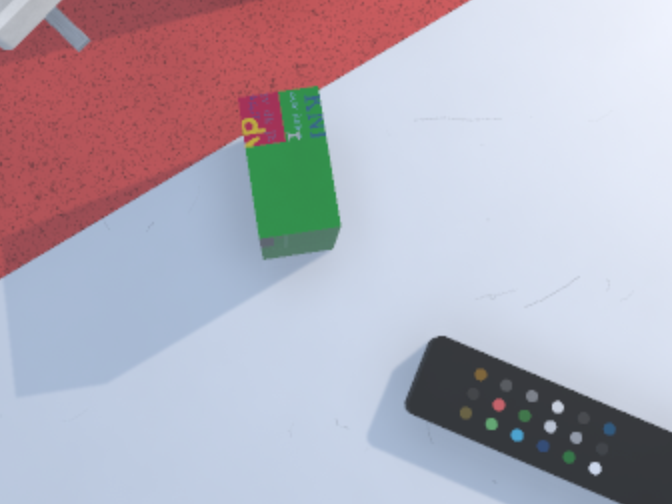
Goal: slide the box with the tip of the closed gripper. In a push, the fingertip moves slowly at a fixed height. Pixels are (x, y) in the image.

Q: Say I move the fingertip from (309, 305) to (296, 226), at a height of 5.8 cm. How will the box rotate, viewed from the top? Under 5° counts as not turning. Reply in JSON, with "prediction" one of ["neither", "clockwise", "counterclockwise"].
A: {"prediction": "neither"}
